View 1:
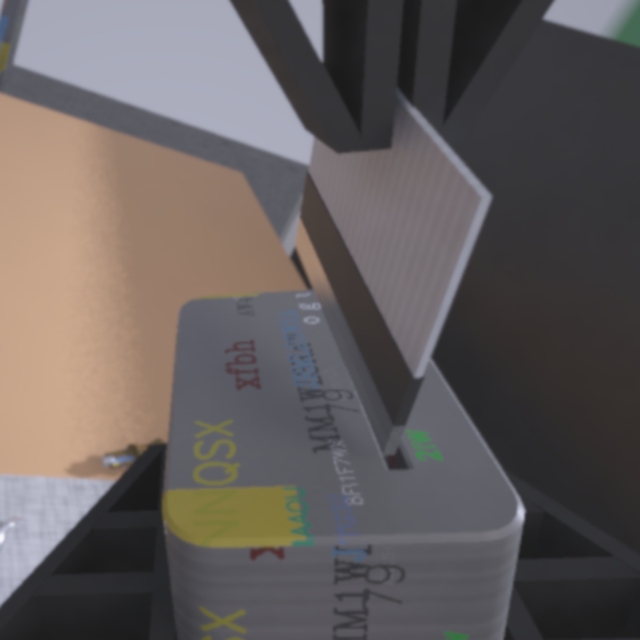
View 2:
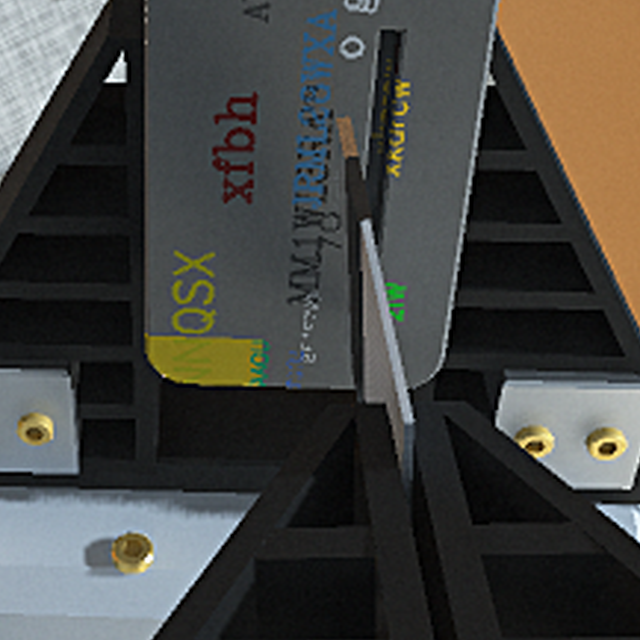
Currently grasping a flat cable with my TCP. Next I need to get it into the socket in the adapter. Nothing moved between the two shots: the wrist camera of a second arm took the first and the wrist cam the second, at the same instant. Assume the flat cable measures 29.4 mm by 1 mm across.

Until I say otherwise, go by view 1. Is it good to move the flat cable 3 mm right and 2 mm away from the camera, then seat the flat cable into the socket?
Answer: No. Tilt the flat cable's back end 9 deg left and 16 deg away from the camera, pivoting on its leading end. Turn it 8 deg clockwise, as seen from its back end. Then make that move, and push it straight in.
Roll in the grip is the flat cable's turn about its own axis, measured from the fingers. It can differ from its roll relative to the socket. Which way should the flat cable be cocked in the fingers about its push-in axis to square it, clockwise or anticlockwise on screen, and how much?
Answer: clockwise, 3°
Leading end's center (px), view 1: (336, 332)
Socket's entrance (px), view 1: (360, 375)
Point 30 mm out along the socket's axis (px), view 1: (371, 81)
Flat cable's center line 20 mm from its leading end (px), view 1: (377, 158)
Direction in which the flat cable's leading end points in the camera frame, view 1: [0.01, 0.75, 0.66]
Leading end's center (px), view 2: (347, 237)
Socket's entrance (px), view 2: (374, 189)
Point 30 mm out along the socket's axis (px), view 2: (425, 425)
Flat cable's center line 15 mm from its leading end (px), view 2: (378, 393)
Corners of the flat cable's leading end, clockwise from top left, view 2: (336, 120), (349, 118), (356, 332), (345, 334)
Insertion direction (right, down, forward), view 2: [0.05, -0.49, 0.87]
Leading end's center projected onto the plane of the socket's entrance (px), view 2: (341, 200)
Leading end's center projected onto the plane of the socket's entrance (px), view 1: (335, 382)
